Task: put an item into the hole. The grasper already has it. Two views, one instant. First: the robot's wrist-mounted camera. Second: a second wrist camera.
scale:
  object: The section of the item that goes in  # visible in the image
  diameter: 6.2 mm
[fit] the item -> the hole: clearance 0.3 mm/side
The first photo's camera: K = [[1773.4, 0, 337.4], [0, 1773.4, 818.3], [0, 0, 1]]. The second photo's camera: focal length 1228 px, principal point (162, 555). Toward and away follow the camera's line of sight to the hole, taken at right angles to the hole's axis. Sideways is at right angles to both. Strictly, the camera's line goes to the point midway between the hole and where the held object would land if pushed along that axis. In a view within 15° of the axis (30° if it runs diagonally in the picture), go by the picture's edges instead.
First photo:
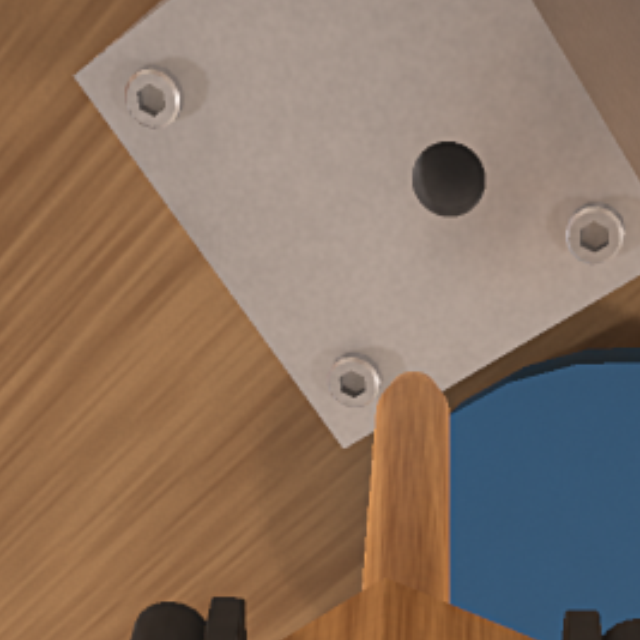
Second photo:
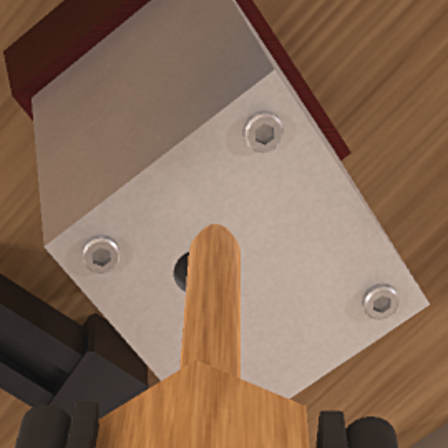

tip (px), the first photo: (413, 394)
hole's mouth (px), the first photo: (448, 179)
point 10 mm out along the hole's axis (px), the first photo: (429, 217)
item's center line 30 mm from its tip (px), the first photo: (406, 571)
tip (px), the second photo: (215, 240)
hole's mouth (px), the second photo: (197, 272)
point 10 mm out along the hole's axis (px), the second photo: (206, 304)
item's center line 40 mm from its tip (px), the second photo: (208, 410)
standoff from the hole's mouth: 17.9 mm
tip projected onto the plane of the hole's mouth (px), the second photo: (195, 185)
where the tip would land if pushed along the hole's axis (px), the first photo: (447, 314)
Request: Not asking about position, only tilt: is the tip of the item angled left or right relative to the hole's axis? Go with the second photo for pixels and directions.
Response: right
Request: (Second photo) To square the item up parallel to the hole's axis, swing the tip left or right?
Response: left
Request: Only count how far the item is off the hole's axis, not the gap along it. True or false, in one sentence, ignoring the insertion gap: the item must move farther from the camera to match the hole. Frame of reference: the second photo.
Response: True, it must move farther from the camera.
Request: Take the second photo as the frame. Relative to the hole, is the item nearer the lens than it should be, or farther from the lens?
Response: Nearer
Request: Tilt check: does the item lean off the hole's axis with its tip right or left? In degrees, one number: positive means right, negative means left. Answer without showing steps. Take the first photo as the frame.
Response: -9
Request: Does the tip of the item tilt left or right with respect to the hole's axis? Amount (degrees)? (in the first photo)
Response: left, 9°
